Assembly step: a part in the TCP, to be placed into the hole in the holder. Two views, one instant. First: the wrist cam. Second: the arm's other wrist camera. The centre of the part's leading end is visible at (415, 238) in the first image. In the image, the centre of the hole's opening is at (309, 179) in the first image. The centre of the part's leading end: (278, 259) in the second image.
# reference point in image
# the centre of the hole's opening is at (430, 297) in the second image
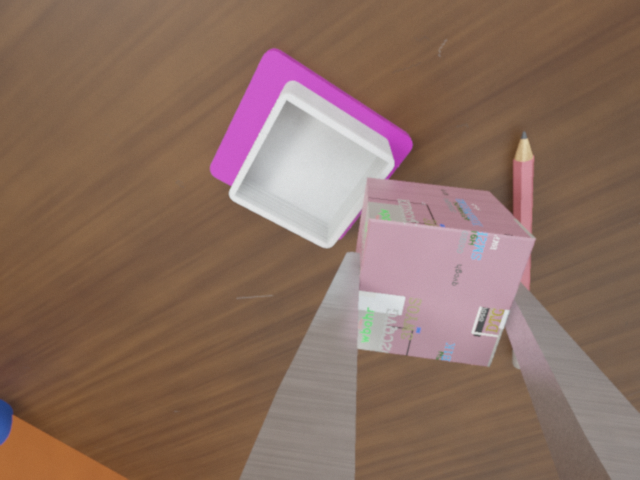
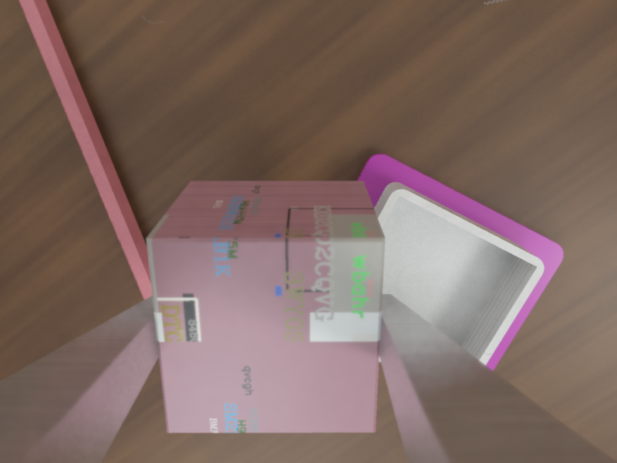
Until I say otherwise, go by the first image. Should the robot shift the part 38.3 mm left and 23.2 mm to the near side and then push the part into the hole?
Not yet. Swing the part's tail end 10° to the far side, pivoting on its leading end. Twist it 27° clockwise, as seen from its tail end. Then make that move, and slide it straight in.
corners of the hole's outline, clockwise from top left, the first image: (286, 99), (389, 163), (327, 244), (234, 195)
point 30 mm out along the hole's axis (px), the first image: (303, 219)
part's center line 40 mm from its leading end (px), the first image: (432, 295)
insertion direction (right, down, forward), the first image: [0.04, -0.56, 0.83]
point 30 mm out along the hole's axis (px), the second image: (449, 336)
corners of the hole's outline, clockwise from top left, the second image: (399, 195), (537, 266), (458, 393), (327, 327)
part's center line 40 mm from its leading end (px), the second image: (269, 338)
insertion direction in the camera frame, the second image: [0.07, -0.19, 0.98]
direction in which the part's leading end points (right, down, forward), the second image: [0.00, -0.34, 0.94]
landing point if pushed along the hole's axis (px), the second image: (284, 248)
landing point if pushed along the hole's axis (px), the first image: (410, 219)
